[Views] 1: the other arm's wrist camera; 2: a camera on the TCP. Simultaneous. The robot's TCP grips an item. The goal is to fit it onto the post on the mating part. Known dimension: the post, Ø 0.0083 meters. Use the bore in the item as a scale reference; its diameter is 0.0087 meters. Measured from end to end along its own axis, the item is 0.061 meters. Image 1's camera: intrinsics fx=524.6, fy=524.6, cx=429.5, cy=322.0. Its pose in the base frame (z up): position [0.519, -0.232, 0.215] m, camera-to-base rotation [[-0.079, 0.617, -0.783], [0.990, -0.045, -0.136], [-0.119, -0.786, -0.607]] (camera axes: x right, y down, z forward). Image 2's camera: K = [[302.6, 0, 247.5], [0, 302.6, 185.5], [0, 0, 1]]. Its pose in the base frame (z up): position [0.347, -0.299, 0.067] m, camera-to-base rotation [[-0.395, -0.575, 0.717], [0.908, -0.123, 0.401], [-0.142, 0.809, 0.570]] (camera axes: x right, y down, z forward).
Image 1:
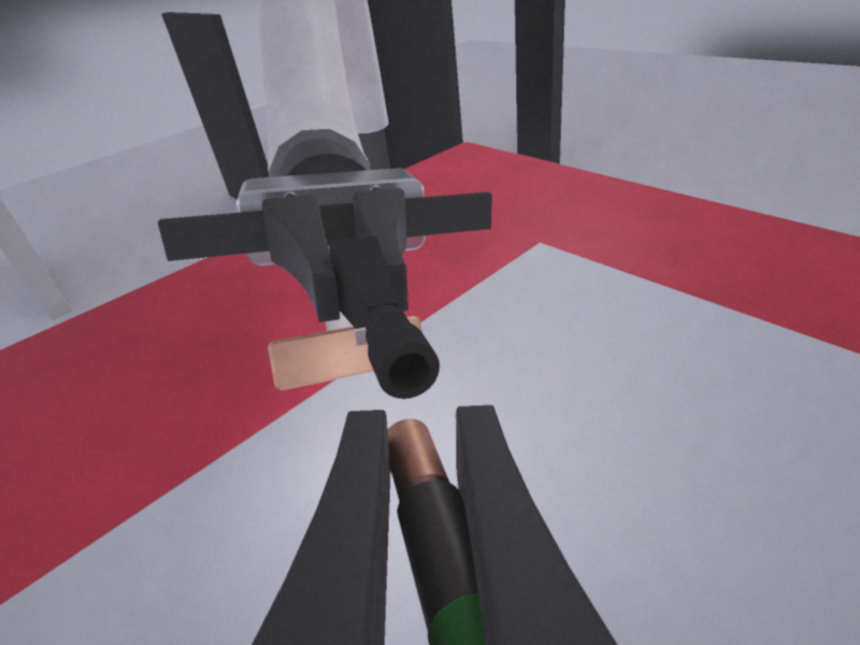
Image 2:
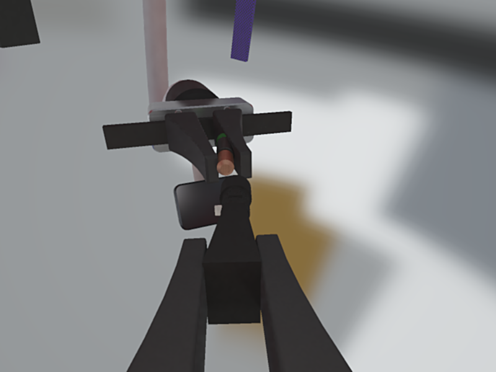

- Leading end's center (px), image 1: (409, 372)
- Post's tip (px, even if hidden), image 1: (404, 432)
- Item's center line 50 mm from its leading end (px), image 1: (362, 285)
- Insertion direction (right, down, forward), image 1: [0.25, 0.42, -0.87]
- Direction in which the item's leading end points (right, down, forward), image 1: [0.30, 0.41, -0.86]
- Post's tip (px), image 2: (225, 169)
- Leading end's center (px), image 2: (236, 188)
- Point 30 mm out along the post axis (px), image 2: (226, 199)
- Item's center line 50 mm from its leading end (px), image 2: (233, 265)
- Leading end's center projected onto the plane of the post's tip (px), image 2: (234, 174)
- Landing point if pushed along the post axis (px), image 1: (427, 415)
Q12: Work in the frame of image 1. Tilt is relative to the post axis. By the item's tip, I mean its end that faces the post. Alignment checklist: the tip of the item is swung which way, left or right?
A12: right
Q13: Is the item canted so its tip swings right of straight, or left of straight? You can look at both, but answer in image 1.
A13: Right
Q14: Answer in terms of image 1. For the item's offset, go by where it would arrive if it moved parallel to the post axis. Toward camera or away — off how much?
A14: 1.7 mm toward the camera.
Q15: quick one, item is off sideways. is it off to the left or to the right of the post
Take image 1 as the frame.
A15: to the right
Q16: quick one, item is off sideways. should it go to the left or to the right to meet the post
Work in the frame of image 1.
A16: to the left
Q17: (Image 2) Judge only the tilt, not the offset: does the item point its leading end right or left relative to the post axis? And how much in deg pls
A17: Right, 3°
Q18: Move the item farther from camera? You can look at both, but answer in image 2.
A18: No
